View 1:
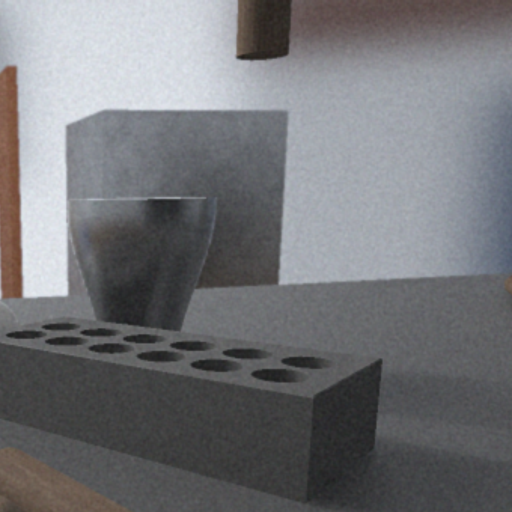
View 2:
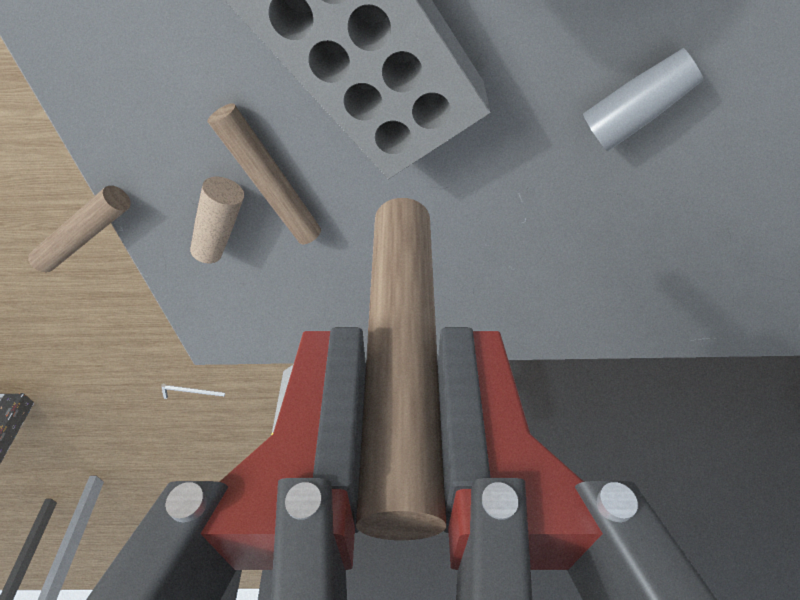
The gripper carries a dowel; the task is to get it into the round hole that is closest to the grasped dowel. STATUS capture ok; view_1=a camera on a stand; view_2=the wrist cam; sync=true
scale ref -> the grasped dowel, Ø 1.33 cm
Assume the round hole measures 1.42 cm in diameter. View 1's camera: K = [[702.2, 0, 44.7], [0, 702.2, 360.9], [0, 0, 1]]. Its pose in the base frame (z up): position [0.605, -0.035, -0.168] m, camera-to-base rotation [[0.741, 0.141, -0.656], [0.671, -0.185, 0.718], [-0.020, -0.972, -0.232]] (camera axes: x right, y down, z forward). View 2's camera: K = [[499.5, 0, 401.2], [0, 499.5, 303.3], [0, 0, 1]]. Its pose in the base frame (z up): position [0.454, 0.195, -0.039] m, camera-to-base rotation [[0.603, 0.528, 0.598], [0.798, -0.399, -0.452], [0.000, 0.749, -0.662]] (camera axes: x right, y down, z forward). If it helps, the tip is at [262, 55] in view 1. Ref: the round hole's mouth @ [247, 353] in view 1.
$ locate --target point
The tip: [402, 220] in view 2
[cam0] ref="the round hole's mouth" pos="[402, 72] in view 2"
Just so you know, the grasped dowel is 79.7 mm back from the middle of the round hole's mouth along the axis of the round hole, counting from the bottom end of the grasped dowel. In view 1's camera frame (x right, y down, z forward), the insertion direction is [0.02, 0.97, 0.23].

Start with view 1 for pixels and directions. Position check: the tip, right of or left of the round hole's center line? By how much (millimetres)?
0.2 mm right
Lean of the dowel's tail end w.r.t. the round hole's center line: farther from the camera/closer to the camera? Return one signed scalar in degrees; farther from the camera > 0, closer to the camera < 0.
0
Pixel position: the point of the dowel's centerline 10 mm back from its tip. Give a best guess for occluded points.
[264, 14]
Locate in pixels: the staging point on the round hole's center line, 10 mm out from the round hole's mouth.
[248, 319]
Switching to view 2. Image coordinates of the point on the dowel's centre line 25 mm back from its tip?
[402, 297]
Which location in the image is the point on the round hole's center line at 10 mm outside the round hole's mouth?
[402, 85]
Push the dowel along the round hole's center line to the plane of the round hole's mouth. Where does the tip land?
[402, 73]
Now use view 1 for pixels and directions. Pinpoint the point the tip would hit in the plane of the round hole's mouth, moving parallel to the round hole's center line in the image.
[247, 353]
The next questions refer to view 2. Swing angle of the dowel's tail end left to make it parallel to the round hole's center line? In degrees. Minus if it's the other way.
0
